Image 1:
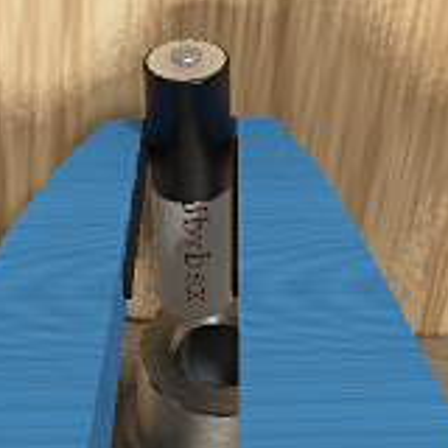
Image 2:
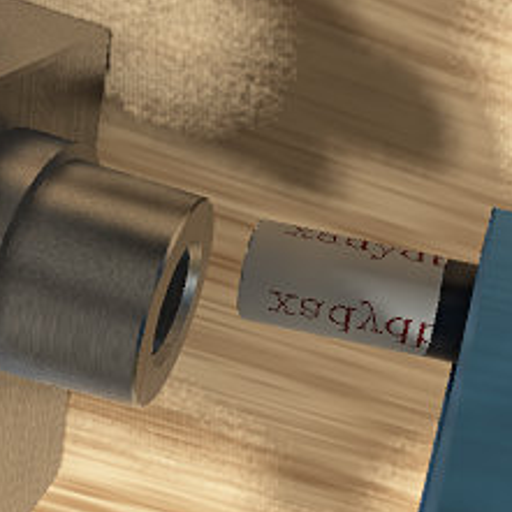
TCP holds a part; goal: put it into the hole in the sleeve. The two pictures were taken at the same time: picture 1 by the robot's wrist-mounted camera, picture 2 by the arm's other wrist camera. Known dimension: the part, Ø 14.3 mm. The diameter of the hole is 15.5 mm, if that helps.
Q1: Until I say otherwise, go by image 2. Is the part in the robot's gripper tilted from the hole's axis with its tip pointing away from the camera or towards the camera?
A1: Away
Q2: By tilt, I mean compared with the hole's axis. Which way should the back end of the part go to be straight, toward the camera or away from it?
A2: Away from the camera, by 3°.
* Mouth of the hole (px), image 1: [218, 349]
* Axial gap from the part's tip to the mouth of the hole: 7.4 mm
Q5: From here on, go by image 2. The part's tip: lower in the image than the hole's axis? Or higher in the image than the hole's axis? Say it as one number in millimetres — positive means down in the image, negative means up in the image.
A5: -7.2
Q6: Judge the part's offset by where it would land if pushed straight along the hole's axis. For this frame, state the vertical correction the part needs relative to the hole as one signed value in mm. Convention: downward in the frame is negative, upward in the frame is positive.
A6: -7.2 mm
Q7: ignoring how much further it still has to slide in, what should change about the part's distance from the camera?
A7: make it closer
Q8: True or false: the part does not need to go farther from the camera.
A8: True
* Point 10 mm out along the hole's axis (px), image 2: [251, 324]
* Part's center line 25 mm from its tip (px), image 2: [427, 305]
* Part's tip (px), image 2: [250, 268]
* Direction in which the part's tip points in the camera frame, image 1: [0.01, 0.90, 0.43]
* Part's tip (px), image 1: [196, 292]
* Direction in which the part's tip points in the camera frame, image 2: [-0.98, -0.21, -0.05]
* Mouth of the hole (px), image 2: [178, 302]
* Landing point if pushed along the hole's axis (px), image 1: [194, 323]
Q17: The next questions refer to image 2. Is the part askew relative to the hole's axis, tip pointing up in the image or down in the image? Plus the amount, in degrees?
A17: Down, 5°
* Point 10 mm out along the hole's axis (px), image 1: [222, 307]
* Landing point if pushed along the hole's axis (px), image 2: [198, 252]
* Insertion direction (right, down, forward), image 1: [-0.08, 0.90, 0.42]
